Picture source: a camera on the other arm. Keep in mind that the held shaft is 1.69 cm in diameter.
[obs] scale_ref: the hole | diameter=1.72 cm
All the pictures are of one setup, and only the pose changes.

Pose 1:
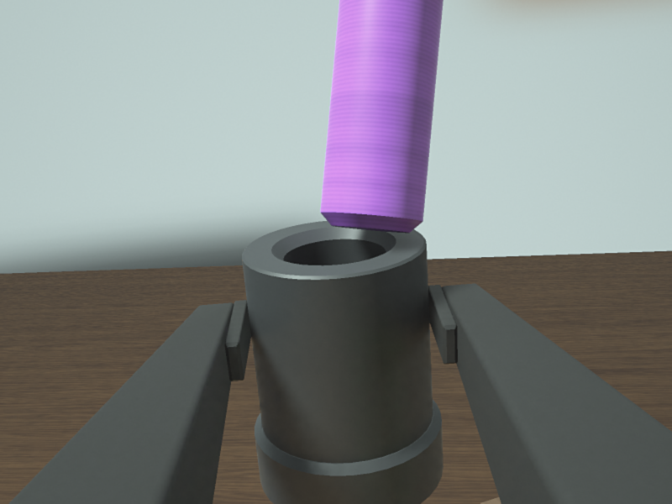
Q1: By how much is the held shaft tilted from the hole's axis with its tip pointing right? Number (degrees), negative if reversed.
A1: -9
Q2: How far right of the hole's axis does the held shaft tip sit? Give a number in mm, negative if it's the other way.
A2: +6.2
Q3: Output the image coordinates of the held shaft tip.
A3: [370, 229]
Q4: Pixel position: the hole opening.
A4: [333, 244]
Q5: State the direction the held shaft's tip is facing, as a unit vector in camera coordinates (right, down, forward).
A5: [-0.09, 1.00, 0.01]
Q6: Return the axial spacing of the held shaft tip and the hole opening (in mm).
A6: 2.4 mm

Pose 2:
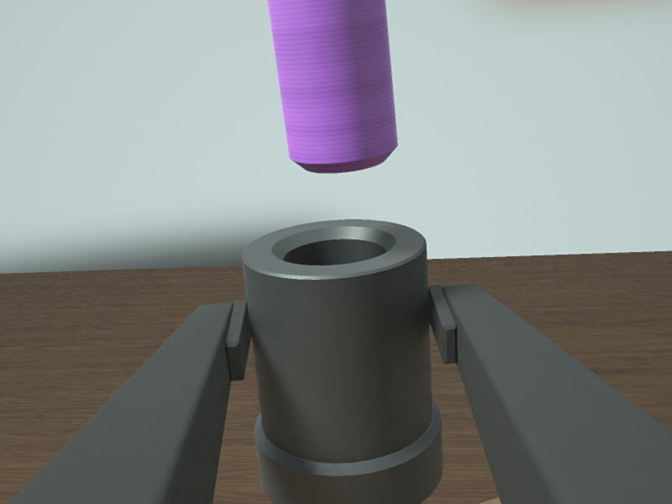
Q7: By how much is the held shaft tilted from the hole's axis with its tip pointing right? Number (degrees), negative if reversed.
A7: +2
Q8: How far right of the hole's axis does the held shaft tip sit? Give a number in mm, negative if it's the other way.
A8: +2.8
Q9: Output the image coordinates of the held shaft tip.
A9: [344, 162]
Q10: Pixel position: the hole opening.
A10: [333, 244]
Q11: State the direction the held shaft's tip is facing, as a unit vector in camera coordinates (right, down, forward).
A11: [0.11, 0.93, 0.34]
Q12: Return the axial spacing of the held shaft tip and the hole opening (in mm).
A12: 14.5 mm

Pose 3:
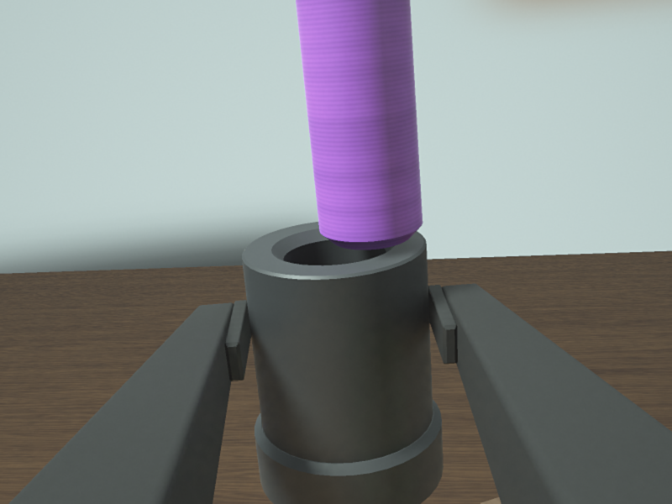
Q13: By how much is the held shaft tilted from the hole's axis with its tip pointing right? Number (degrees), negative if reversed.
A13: +1
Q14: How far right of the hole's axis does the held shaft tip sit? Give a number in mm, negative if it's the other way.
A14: +6.4
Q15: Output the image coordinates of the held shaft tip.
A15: [371, 237]
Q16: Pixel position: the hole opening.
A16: [333, 244]
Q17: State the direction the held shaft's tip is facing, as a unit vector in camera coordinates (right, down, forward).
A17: [0.09, 0.94, 0.32]
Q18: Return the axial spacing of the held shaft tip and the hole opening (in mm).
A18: 1.1 mm

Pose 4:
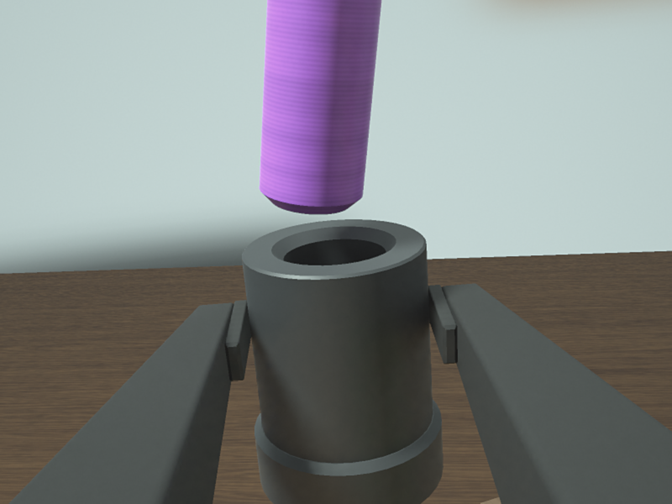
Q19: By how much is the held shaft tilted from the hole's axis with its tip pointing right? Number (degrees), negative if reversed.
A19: -9
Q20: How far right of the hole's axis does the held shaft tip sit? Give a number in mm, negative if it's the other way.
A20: -3.2
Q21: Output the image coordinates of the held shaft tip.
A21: [310, 201]
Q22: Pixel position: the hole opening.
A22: [333, 244]
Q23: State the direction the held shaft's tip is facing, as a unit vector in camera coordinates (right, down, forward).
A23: [-0.08, 0.93, 0.36]
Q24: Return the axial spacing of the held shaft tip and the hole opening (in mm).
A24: 7.5 mm

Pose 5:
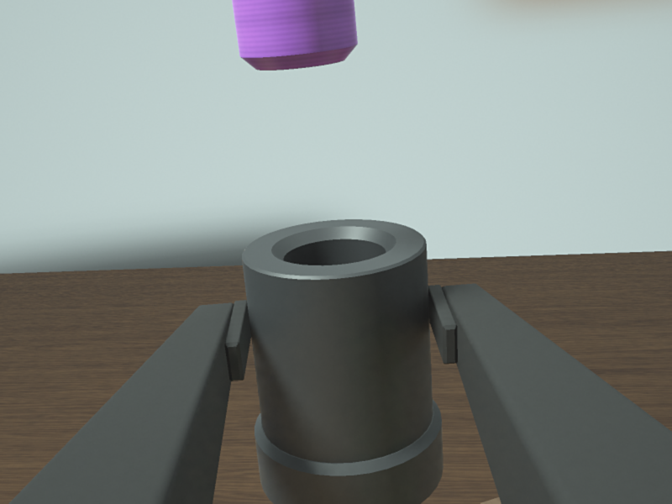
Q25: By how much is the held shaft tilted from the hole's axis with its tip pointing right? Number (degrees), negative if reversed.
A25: +1
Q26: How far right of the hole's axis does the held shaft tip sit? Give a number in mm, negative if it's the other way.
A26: -2.8
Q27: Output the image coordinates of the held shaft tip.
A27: [300, 64]
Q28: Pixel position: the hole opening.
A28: [333, 244]
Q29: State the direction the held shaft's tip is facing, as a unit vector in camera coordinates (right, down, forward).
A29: [0.10, 0.94, 0.34]
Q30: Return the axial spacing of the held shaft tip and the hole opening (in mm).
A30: 30.0 mm

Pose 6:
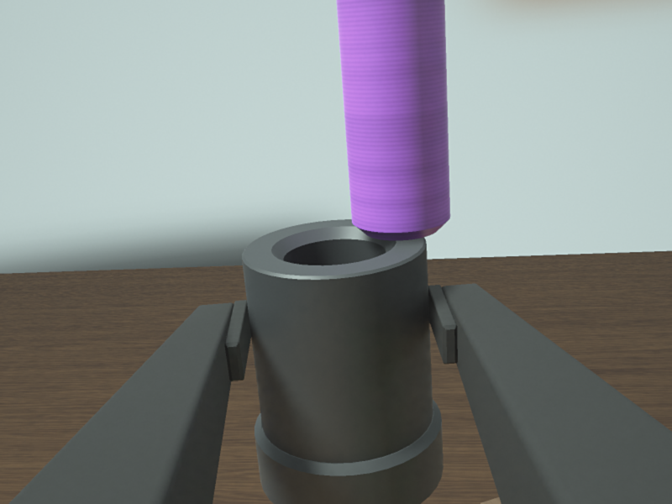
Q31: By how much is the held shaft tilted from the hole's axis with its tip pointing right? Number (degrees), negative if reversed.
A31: 0
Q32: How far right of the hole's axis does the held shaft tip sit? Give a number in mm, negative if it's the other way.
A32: +11.6
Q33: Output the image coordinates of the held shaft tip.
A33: [401, 229]
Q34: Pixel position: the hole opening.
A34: [333, 244]
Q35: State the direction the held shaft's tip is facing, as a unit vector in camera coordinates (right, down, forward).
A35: [0.07, 0.95, 0.31]
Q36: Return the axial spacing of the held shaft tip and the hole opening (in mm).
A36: 0.2 mm

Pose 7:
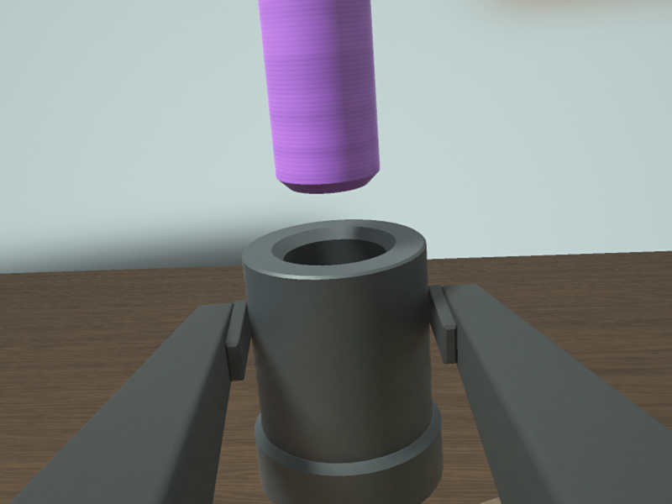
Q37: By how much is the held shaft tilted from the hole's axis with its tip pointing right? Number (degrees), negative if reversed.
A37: 0
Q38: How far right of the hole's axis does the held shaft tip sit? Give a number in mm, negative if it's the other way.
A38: 0.0
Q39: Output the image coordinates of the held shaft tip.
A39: [328, 184]
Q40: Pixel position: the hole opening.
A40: [333, 244]
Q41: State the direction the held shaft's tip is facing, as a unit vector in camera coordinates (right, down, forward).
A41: [0.07, 0.95, 0.31]
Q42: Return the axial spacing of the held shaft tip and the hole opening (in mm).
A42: 10.3 mm

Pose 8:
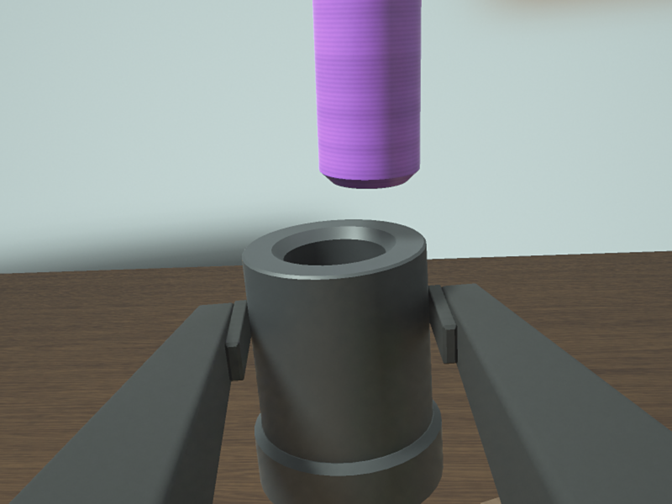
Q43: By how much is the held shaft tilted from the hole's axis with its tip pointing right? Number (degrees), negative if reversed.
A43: -3
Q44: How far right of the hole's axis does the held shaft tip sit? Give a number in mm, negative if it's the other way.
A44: +6.8
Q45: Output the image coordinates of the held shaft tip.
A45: [369, 179]
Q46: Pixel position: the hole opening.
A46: [333, 244]
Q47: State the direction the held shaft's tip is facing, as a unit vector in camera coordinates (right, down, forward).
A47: [0.03, 0.94, 0.33]
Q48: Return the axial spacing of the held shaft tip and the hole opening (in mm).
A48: 9.5 mm
